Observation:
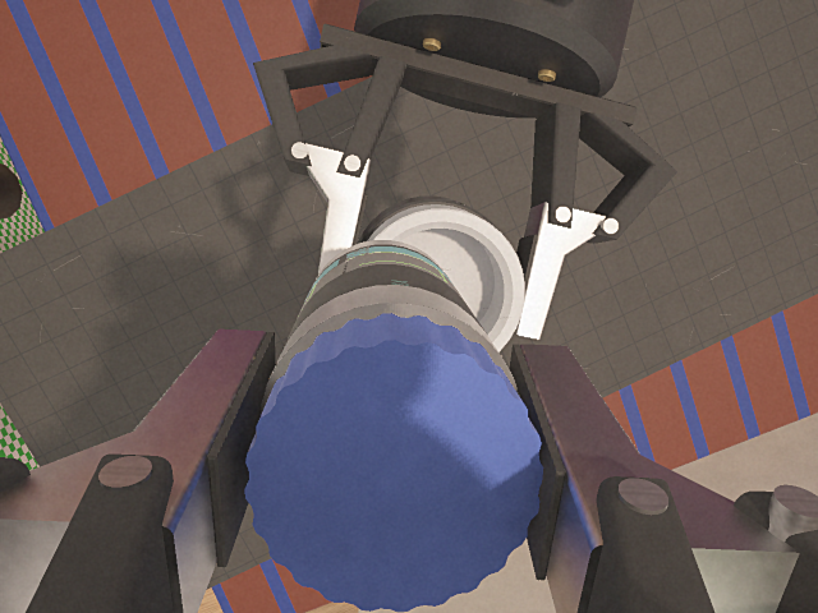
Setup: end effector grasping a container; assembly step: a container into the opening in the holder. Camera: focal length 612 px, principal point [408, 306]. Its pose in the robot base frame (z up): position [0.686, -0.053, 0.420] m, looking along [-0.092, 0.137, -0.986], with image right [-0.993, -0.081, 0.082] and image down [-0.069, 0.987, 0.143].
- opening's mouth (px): [439, 296]
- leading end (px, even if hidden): [382, 312]
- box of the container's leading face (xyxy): [316, 247, 447, 373]
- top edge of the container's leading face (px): [381, 247]
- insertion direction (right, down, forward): [-0.06, -0.23, 0.97]
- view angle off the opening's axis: 14°
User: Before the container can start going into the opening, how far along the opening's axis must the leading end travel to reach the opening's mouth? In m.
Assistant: Can't tell exactly when looking along the axis: about 0.0100 to 0.0280 m. A look from the side would help.
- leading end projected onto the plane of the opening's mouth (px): [381, 295]
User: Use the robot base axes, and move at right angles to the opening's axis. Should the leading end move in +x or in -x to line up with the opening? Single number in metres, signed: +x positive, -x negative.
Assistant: -0.0163
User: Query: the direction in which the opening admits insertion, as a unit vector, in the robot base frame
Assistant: [-0.01, -0.09, -1.00]
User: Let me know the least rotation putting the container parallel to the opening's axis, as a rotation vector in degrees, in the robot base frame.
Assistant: [0, 0, 0]
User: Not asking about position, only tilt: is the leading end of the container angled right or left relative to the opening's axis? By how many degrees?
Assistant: 0°
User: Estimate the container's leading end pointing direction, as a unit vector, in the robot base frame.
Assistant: [-0.01, -0.09, -1.00]
